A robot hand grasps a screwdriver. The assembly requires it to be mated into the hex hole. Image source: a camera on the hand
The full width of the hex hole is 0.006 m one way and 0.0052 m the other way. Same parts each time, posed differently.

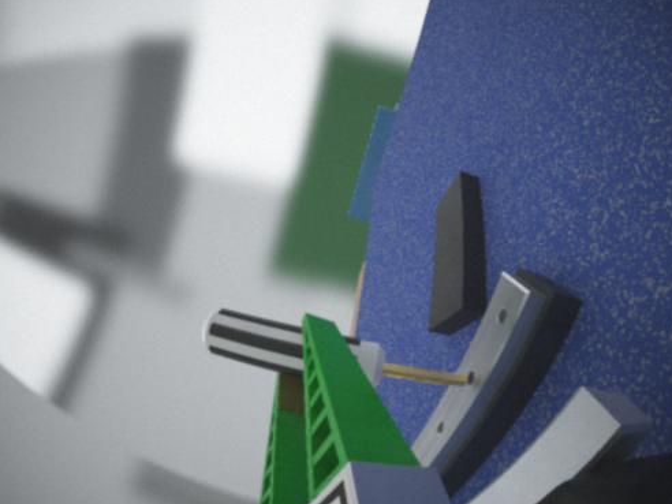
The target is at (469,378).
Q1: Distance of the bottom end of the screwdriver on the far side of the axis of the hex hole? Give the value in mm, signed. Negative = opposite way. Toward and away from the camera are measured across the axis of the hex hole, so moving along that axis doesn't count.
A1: -1
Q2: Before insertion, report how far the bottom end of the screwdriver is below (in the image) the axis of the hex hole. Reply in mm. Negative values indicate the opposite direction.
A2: 1

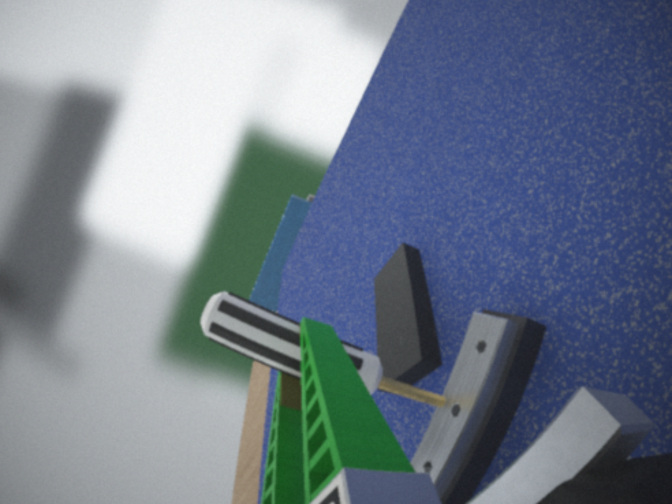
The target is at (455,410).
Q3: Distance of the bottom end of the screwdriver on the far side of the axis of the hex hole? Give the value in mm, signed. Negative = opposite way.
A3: 8
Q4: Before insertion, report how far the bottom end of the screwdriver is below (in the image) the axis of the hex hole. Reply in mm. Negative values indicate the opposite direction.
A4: -3

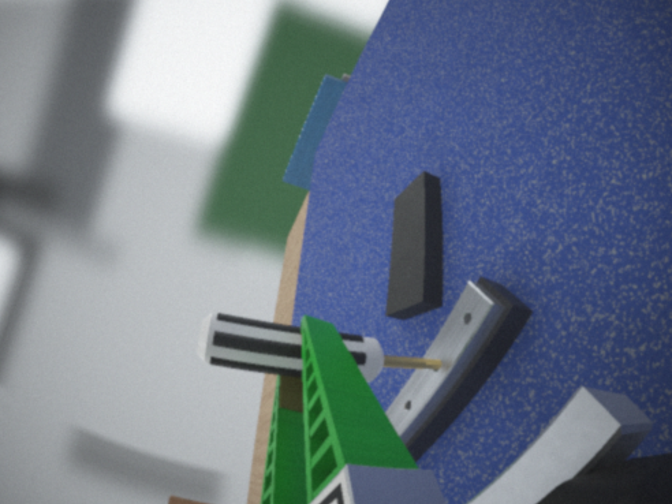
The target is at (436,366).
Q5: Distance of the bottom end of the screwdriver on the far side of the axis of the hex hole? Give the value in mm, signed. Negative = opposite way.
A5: -4
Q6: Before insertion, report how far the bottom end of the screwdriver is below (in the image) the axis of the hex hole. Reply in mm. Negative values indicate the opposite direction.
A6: -1

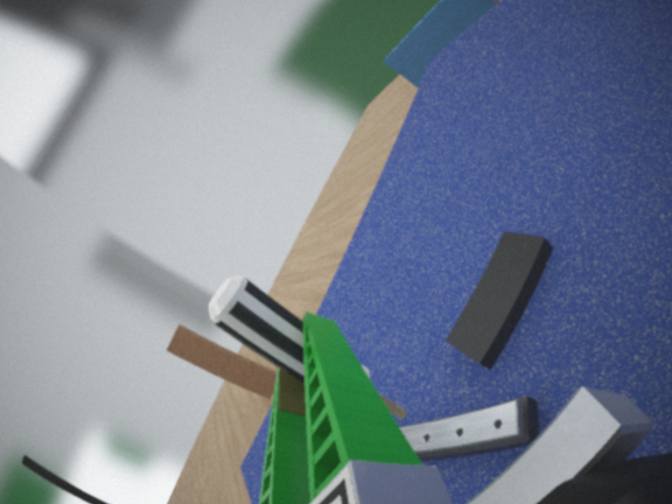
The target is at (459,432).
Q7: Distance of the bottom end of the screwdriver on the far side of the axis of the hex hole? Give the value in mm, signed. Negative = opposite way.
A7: -11

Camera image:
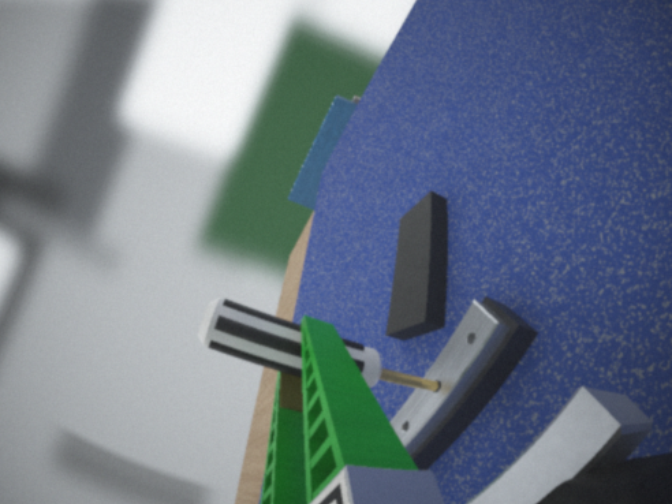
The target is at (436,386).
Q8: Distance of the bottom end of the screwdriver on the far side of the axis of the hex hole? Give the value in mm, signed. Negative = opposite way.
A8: 0
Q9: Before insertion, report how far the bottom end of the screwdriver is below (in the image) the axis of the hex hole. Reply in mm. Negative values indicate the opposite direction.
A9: 0
